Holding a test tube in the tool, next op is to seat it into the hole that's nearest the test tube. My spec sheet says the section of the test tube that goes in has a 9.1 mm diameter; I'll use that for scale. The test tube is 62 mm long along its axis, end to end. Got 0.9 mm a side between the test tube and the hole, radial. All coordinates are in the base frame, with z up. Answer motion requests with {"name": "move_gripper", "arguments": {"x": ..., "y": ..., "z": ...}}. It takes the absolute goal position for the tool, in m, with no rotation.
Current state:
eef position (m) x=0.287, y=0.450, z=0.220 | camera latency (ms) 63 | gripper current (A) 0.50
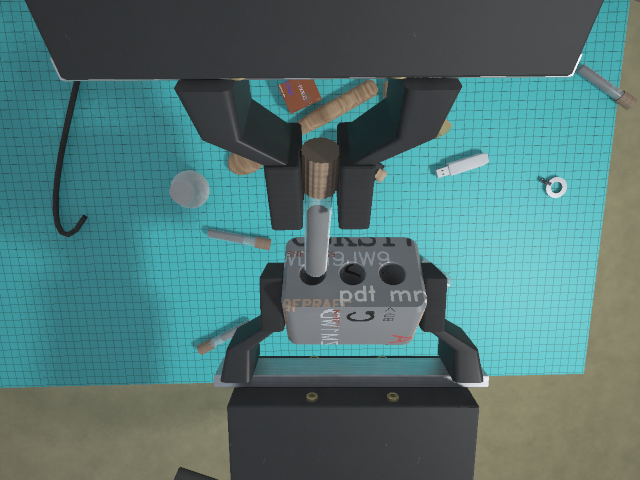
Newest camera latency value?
63 ms
